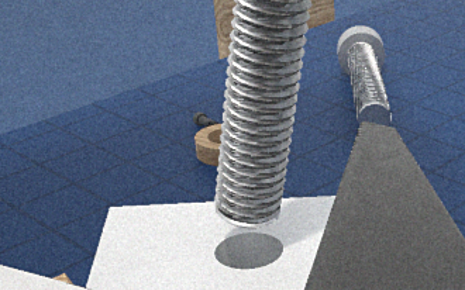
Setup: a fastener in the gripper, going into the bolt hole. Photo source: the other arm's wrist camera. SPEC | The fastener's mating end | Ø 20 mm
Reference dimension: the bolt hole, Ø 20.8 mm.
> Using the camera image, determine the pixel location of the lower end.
(247, 211)
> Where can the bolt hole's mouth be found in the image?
(249, 250)
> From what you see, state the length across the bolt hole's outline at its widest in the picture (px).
69 px
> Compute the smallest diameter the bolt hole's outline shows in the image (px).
36 px
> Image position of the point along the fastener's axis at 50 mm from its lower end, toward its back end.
(266, 54)
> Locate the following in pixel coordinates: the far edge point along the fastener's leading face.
(245, 195)
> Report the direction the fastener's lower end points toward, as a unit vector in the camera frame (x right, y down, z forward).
[-0.20, 0.80, 0.56]
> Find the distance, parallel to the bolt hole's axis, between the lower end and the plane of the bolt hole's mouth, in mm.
12.2 mm
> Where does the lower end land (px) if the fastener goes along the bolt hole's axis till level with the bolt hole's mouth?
(250, 245)
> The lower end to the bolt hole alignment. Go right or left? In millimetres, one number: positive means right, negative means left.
-0.5
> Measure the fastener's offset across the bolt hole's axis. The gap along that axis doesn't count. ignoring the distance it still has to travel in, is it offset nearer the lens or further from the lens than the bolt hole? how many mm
further from the lens, 2.5 mm
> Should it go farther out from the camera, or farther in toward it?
Farther in toward the camera, 2.5 mm.
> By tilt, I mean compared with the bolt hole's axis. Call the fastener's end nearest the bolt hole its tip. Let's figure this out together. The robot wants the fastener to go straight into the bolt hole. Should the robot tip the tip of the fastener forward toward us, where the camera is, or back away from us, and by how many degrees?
Forward toward us, 4 degrees.
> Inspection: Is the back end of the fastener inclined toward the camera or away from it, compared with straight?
The back end is inclined 4° toward the camera.
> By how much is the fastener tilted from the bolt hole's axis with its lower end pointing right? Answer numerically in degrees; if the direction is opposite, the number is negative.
-10
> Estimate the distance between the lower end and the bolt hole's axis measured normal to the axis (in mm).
2.6 mm
